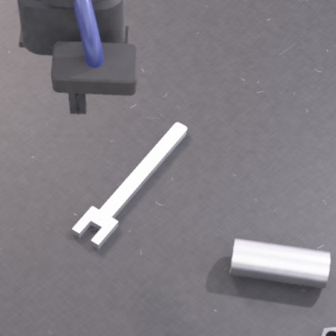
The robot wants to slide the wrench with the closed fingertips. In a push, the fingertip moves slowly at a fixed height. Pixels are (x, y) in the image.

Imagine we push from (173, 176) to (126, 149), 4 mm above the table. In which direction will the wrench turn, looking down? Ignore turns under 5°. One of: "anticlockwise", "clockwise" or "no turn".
anticlockwise
